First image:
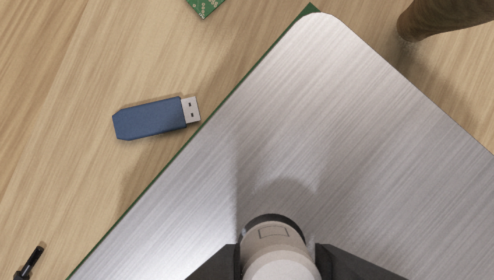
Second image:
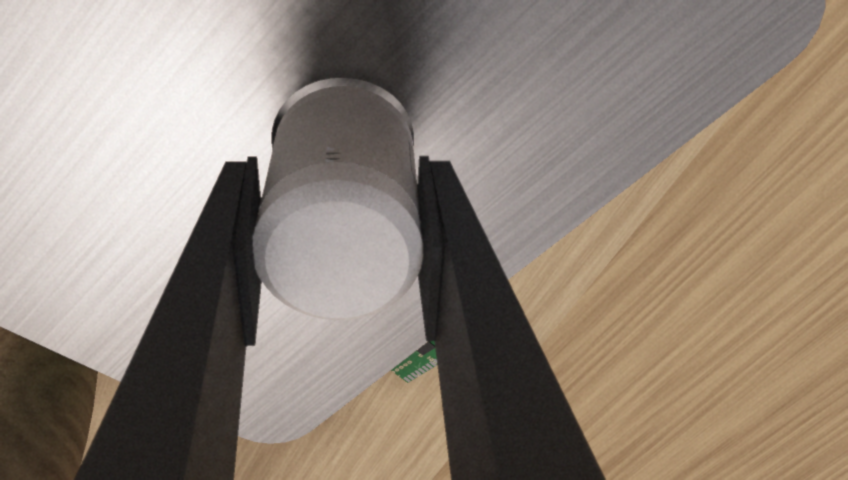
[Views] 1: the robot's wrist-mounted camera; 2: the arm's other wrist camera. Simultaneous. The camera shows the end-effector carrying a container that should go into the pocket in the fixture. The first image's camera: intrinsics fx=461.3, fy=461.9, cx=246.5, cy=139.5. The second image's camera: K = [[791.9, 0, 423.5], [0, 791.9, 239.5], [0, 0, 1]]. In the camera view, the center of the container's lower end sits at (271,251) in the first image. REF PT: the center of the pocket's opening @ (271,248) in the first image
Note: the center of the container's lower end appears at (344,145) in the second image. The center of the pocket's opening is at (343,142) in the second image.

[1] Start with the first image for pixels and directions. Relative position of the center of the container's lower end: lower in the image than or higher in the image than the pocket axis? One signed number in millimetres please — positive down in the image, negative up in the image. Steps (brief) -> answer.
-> Leading end at (271,251), pocket at (271,248)
Gap along the axis ≈ 2.3 mm
Pushed straight in, it lands at (270,250)
Its miss has a component of 2.4 px down in the image
Scale that way ≈ 2.79 px/mm
Offset = 2.4 / 2.79 = 0.9 mm
Answer: +0.9

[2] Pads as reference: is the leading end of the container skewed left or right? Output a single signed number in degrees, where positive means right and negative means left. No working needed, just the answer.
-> -2

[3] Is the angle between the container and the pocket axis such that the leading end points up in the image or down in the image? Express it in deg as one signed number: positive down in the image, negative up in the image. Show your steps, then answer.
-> Leading end at (271,251)
20 mm back along its center line: (277,273)
If it were straight, that would be at (274,267)
The difference has a component of 6.1 px down in the image
At about 3.23 px/mm, that's 6.1 / 3.23 = 1.9 mm
Its back end leans asin(1.9 / 20) = 5° that way, so its leading end points up in the image
Answer: -5

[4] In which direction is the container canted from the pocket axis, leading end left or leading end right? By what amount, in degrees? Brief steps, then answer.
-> Leading end at (271,251)
20 mm back along its center line: (277,273)
If it were straight, that would be at (274,267)
The difference has a component of 2.6 px right
At about 3.22 px/mm, that's 2.6 / 3.22 = 0.8 mm
Its back end leans asin(0.8 / 20) = 2° that way, so its leading end points left
Answer: Left, 2 deg

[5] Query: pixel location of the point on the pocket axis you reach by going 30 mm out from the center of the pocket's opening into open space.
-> (277,271)

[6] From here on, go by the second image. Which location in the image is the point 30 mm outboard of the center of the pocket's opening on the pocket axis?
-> (345,252)

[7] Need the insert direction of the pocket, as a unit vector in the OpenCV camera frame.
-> [-0.09, -0.63, 0.77]

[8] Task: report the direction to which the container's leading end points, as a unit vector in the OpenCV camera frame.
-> [-0.05, -0.56, 0.83]

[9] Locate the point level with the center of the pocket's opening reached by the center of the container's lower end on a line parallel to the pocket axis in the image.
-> (344,138)

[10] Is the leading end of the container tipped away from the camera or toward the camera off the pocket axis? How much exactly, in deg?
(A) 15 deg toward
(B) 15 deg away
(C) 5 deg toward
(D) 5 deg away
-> D

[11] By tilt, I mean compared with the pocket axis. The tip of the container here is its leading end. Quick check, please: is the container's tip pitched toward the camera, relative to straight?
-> No

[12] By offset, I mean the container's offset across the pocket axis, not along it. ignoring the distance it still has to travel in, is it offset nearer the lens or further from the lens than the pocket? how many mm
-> nearer the lens, 0.8 mm

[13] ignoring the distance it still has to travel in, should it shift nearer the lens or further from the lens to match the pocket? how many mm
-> further from the lens, 0.8 mm

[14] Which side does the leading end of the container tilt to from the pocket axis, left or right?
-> Right

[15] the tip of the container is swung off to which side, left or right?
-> right
